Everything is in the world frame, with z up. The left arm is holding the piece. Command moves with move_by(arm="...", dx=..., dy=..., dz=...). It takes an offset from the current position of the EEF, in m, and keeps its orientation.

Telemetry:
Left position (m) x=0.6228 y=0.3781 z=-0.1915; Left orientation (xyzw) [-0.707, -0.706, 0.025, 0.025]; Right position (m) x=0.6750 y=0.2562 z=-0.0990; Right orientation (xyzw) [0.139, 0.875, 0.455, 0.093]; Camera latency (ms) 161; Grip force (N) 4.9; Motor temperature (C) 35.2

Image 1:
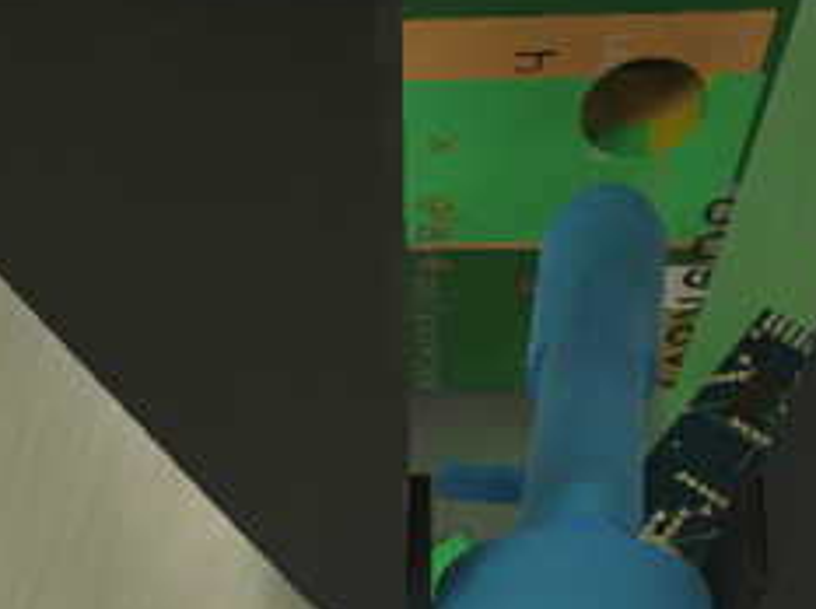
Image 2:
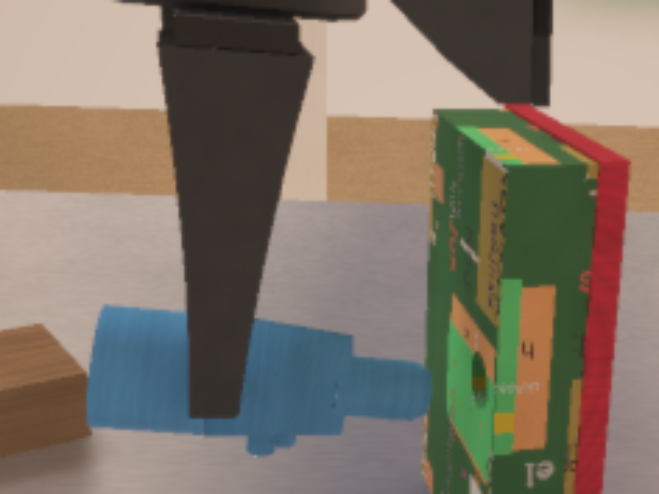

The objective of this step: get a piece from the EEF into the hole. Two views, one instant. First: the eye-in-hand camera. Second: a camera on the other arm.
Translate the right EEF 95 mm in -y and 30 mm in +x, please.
move_by(arm="right", dx=0.0300, dy=-0.0950, dz=0.0000)
